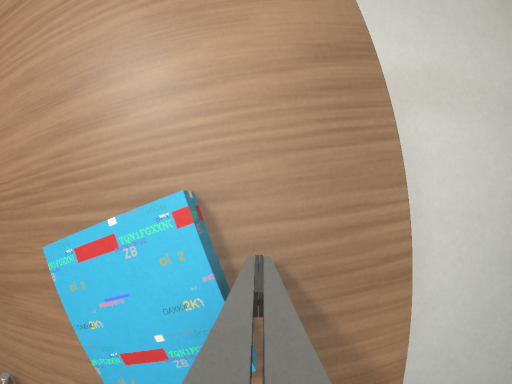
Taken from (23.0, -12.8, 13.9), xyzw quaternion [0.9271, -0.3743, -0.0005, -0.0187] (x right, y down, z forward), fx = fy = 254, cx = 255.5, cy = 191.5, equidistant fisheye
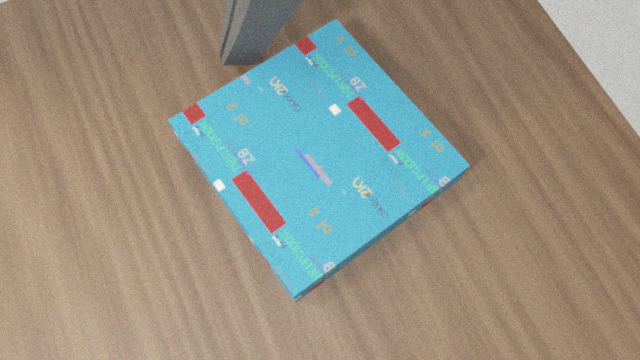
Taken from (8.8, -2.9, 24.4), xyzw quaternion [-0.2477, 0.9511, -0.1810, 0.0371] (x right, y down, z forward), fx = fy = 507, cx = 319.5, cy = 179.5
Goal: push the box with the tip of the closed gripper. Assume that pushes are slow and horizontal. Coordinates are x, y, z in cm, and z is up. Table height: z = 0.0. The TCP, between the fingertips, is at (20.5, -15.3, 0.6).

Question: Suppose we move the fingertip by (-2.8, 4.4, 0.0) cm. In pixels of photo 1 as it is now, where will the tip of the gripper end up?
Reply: (167, 242)

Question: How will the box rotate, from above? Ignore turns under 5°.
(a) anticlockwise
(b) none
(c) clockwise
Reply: a

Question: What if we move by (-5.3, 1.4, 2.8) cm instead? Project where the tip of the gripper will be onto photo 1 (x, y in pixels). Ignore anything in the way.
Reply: (158, 329)

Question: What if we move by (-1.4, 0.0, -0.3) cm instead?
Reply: (240, 283)
